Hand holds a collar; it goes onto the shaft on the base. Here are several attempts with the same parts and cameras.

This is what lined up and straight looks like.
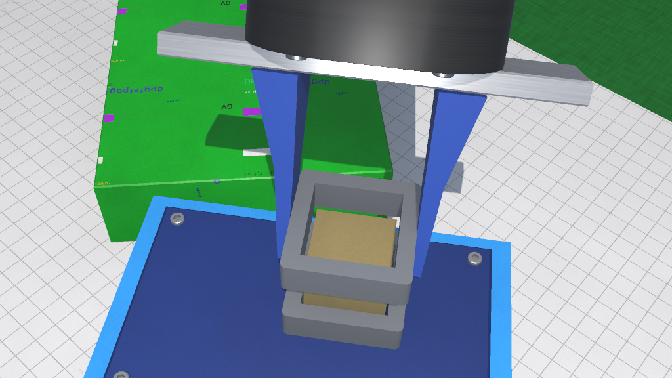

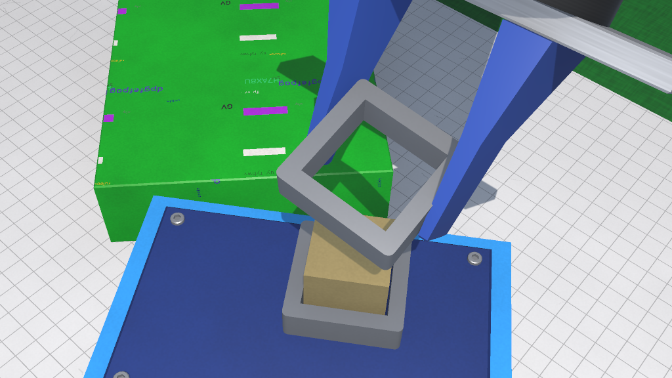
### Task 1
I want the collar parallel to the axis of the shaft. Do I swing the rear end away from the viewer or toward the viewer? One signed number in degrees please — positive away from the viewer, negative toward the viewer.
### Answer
16
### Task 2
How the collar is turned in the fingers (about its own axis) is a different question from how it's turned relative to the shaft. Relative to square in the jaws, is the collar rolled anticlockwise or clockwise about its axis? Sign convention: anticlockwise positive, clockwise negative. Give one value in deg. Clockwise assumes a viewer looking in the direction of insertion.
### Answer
2
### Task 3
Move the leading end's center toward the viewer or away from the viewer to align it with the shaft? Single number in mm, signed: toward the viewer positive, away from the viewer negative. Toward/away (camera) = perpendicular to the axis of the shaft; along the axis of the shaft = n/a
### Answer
-1
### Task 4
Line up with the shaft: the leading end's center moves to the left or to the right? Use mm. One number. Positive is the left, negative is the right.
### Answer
4
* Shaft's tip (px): [351, 246]
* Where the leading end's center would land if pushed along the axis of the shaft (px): [365, 250]
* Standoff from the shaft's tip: 29 mm
